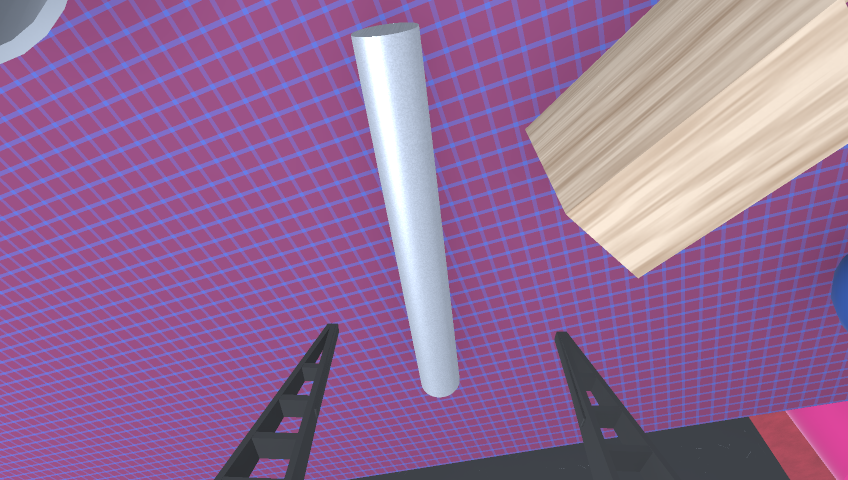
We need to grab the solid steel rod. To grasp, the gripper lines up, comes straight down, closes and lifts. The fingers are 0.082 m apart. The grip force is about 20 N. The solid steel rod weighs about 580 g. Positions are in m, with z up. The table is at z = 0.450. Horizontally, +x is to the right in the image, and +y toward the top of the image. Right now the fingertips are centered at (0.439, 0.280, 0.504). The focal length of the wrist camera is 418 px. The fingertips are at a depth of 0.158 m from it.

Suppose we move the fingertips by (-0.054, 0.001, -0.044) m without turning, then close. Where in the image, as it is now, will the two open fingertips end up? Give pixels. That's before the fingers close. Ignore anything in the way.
(239, 252) and (416, 258)

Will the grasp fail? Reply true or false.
true

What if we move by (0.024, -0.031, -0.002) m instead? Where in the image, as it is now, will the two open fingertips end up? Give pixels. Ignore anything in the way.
(403, 376) and (597, 383)

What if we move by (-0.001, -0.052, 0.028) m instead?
(339, 470) and (545, 477)
